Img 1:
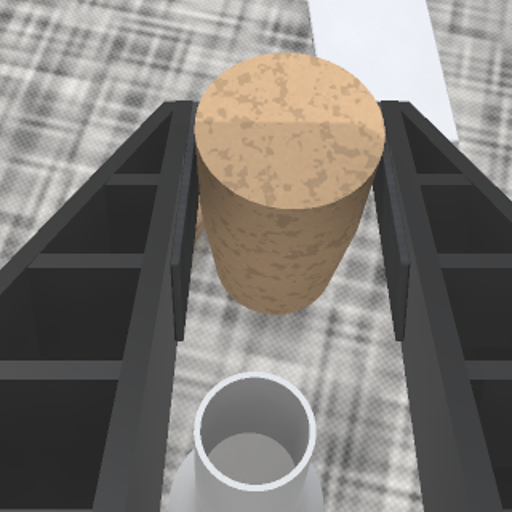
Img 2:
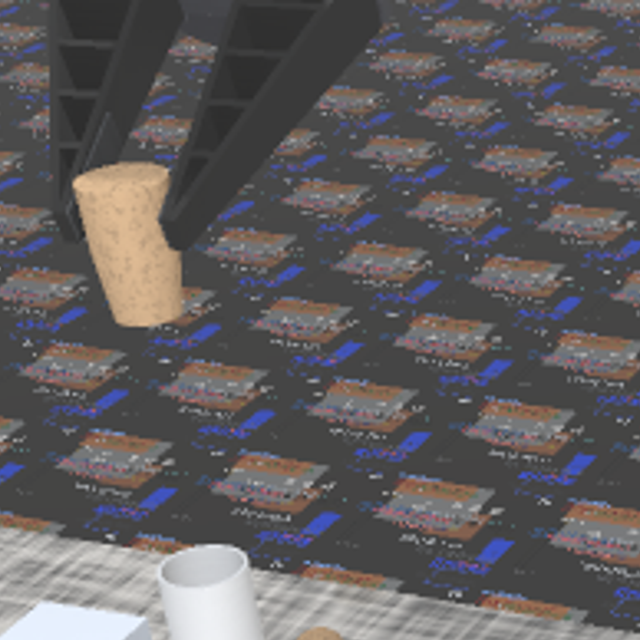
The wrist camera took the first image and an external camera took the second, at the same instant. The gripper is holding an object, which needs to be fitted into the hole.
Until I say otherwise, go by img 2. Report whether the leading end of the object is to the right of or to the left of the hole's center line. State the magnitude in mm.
0 mm
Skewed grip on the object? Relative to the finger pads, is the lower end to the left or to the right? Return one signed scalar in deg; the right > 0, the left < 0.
+3
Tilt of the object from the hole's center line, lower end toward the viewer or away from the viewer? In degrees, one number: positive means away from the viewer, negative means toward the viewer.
0
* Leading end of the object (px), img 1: (274, 260)
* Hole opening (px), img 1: (255, 429)
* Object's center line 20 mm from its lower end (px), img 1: (282, 196)
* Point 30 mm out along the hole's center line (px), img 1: (261, 378)
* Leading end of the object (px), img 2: (149, 313)
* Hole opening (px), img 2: (202, 566)
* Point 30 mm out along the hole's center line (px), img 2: (183, 474)
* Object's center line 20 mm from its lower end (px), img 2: (134, 242)
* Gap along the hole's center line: 79 mm
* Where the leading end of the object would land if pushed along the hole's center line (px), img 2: (202, 566)
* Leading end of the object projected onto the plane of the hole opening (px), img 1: (255, 428)
